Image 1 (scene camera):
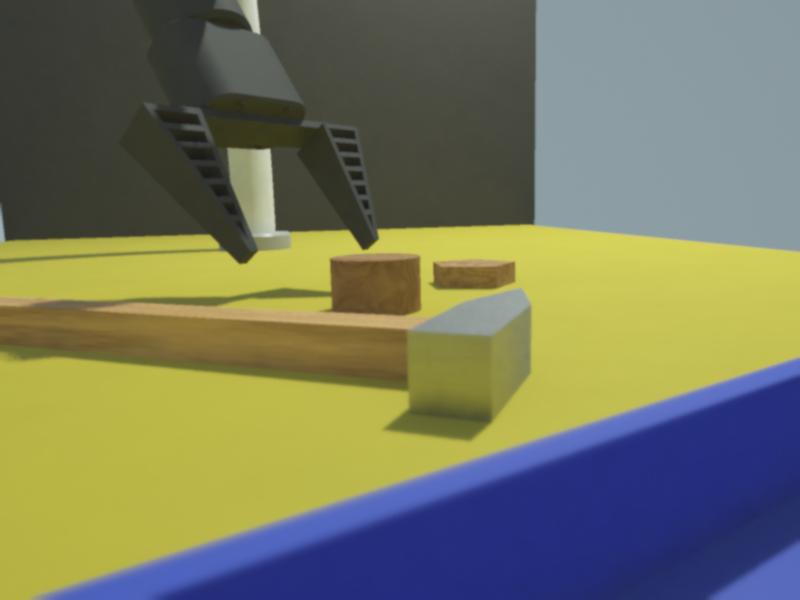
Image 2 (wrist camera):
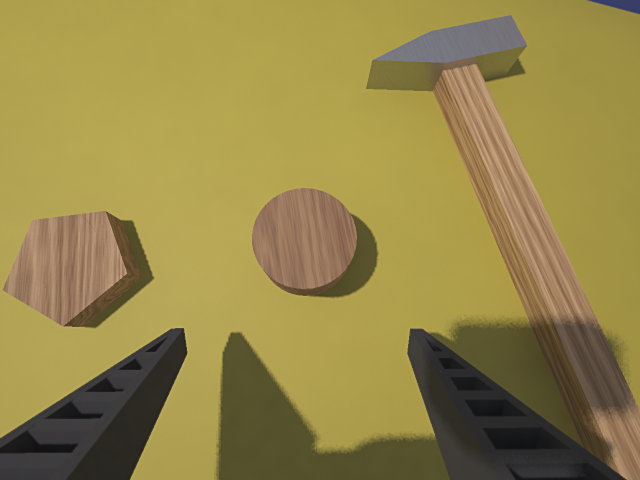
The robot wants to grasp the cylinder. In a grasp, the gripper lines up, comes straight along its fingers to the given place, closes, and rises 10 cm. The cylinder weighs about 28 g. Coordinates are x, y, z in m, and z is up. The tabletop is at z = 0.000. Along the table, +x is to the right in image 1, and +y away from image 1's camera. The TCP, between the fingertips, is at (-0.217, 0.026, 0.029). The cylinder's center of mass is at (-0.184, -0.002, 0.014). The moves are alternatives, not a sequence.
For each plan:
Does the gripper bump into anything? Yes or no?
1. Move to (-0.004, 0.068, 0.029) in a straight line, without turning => Yes
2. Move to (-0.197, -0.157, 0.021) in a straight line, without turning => Yes
